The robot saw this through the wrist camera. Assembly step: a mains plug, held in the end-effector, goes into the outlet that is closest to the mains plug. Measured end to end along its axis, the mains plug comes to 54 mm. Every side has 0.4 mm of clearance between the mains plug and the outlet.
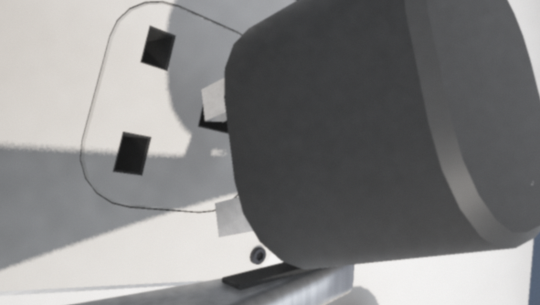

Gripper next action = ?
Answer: Swing the mains plug's tail end 16° down in the image, pivoting on its leading end. Twist it 11° clockwise, as seen from its tail end. Move the mains plug 9.5 mm up in the image and 7.2 mm towards the camera. Then push it straight in.
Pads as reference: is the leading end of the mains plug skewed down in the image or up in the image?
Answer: Down
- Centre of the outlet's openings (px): [189, 111]
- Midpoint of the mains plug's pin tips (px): [257, 160]
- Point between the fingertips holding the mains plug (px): [350, 131]
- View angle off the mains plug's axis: 40°
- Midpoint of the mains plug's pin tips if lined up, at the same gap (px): [230, 111]
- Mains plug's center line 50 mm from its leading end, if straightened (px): [476, 183]
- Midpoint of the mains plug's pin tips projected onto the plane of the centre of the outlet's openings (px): [215, 155]
